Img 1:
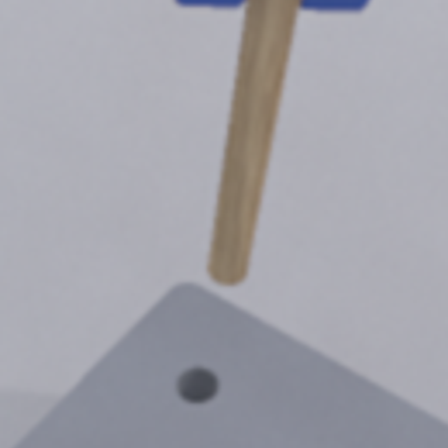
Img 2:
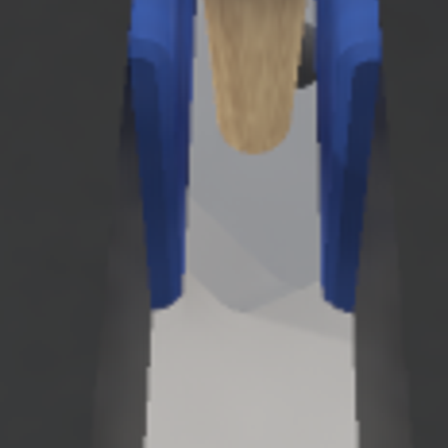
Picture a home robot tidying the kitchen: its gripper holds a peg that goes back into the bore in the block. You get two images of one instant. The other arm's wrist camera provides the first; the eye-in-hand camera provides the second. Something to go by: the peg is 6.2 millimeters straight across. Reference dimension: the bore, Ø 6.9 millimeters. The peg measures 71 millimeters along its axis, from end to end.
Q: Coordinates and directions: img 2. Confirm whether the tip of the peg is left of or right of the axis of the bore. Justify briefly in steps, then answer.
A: Tip at (254, 116), bore at (292, 53)
Gap along the axis ≈ 16.5 mm
Pushed straight in, it lands at (230, 148)
Its miss has a component of 62.4 px left
Scale that way ≈ 10.43 px/mm
Offset = 62.4 / 10.43 = 6.0 mm
=> Left
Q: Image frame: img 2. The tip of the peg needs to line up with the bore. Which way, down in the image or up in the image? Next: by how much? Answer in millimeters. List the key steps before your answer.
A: Tip at (254, 116), bore at (292, 53)
Gap along the axis ≈ 16.5 mm
Pushed straight in, it lands at (230, 148)
Its miss has a component of 96.1 px down in the image
Scale that way ≈ 10.53 px/mm
Offset = 96.1 / 10.53 = 9.1 mm
=> 9.1 mm up
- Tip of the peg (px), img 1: (227, 270)
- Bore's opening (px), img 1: (197, 385)
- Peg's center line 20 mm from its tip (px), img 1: (243, 175)
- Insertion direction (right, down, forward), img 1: [0.05, 0.64, 0.77]
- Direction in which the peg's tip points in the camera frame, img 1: [-0.08, 0.63, 0.77]
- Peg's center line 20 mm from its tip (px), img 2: (254, 63)
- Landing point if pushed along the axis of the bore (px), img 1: (229, 336)
